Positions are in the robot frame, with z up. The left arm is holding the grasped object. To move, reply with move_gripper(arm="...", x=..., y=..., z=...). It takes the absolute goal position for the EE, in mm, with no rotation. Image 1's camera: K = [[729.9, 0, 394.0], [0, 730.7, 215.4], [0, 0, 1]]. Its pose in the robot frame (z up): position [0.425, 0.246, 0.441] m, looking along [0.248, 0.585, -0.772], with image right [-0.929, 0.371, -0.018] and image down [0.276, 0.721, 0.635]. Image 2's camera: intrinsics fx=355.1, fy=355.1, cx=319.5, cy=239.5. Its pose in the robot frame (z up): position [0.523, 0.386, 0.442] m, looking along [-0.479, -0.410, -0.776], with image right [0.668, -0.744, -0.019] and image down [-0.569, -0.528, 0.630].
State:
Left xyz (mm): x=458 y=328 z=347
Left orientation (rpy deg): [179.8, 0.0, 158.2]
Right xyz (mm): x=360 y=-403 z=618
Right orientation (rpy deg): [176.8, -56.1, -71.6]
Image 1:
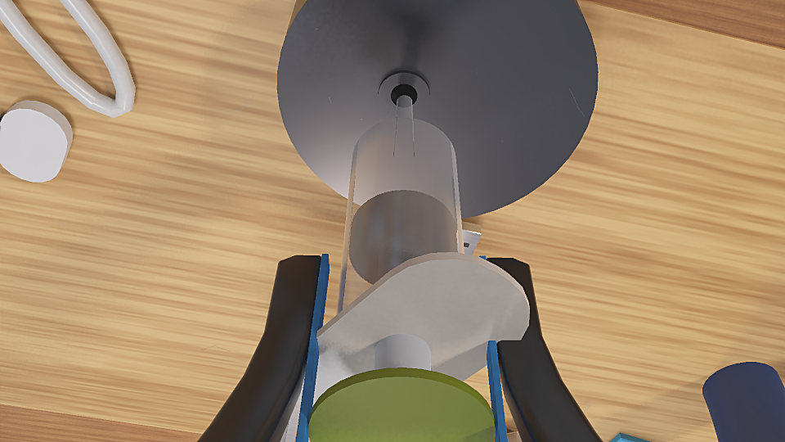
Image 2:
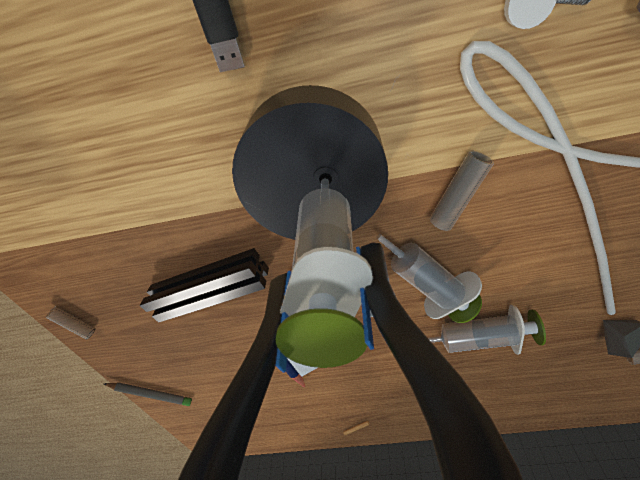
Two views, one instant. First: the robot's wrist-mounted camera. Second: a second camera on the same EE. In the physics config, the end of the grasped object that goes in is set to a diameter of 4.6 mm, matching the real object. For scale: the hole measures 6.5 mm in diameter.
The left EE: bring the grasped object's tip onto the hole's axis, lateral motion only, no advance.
move_gripper(arm="left", x=458, y=328, z=347)
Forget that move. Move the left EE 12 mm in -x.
move_gripper(arm="left", x=446, y=328, z=347)
